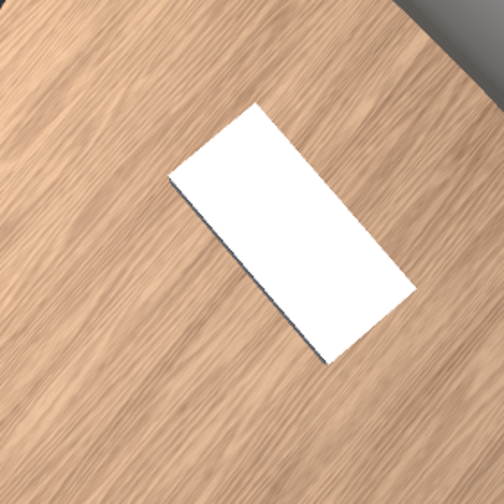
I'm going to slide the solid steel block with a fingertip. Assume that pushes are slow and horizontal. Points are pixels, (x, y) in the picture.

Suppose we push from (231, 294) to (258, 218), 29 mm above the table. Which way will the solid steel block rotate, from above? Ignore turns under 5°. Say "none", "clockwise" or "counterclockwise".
clockwise
